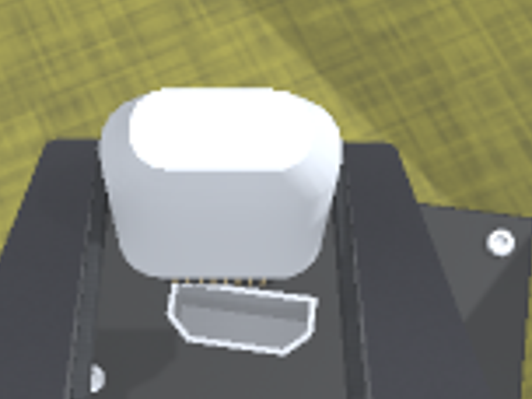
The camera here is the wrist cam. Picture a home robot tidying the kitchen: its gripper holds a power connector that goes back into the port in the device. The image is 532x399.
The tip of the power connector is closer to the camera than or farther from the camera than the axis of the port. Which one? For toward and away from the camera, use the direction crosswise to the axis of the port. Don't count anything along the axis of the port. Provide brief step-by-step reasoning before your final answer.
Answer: Tip at (219, 259), port at (240, 317)
Gap along the axis ≈ 22.6 mm
Pushed straight in, it lands at (224, 301)
Its miss has a component of 18.2 px farther from the camera
Scale that way ≈ 5.98 px/mm
Offset = 18.2 / 5.98 = 3.0 mm
Answer: farther
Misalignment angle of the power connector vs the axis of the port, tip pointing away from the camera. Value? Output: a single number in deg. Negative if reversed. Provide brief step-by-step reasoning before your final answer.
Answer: If it were straight, the power connector would be seen about 17° from end-on
It's seen about 16° from end-on
Its rear end leans 17 - 16 = 1° closer to the camera, so its tip points farther from the camera
Answer: +1
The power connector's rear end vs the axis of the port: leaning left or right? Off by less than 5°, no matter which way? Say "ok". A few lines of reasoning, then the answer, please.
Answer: Tip at (219, 259)
50 mm back along its center line: (220, 136)
If it were straight, that would be at (204, 127)
The difference has a component of 15.7 px right
At about 8.93 px/mm, that's 15.7 / 8.93 = 1.8 mm
Its rear end leans asin(1.8 / 50) = 2° that way, so its tip points left
Answer: ok
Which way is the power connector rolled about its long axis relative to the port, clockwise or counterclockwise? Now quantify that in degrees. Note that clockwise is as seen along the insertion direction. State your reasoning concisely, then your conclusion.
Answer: Across its tip, its midline runs from (147, 259) to (291, 260)
Matched to the port, that would run from (148, 249) to (291, 270)
So it's rolled about 8° counterclockwise
Answer: counterclockwise, 8°
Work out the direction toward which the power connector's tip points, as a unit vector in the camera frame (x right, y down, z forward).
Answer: [0.00, 0.30, 0.95]
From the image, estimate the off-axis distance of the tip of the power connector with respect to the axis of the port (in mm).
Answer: 3.8 mm
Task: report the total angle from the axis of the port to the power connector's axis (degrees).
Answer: 2°
